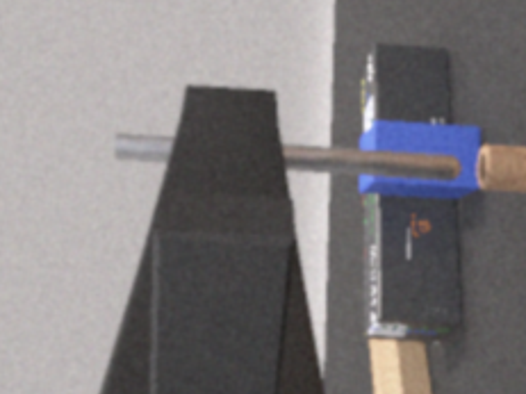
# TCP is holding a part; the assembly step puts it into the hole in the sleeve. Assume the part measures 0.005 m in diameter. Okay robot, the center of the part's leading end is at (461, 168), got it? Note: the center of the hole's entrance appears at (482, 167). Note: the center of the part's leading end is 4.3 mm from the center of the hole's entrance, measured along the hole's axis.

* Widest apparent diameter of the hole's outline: 29 px
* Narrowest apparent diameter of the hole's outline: 8 px
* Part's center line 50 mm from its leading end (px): (198, 151)
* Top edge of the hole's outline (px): (483, 152)
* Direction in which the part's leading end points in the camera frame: [1.00, 0.07, 0.03]
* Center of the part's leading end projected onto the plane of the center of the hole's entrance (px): (483, 170)
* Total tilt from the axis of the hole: 0°
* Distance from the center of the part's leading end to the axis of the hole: 1 mm
